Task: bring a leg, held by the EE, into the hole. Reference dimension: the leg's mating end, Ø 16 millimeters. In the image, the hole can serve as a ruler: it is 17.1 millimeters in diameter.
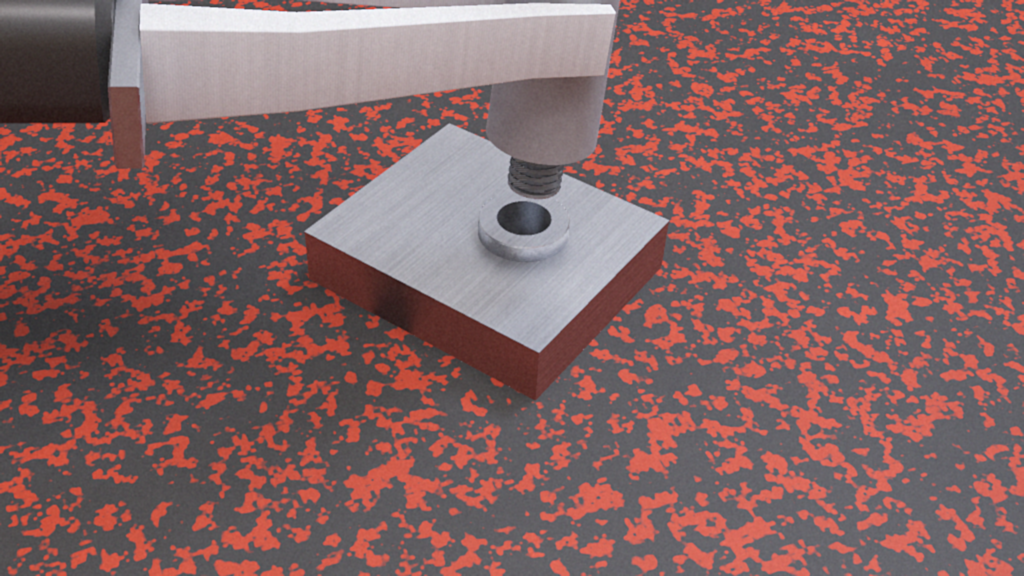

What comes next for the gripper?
Swing the leg's rear end 4° left and 6° toward the camera, pivoting on its tip. Shift the leg 2.2 mm left and 10.7 mm away from the camera. Then guide it straight in.

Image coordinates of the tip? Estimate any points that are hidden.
(533, 185)

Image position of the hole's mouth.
(524, 218)

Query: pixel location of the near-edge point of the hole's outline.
(523, 235)

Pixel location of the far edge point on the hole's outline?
(525, 201)

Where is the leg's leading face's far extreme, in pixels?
(534, 173)

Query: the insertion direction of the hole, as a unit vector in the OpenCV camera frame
[-0.04, 0.74, 0.67]

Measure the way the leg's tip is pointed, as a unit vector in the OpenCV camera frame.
[-0.12, 0.80, 0.59]

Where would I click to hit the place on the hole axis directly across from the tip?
(527, 163)

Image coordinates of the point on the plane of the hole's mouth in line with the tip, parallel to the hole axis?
(530, 240)

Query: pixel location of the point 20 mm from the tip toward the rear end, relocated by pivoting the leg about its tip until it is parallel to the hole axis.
(537, 128)
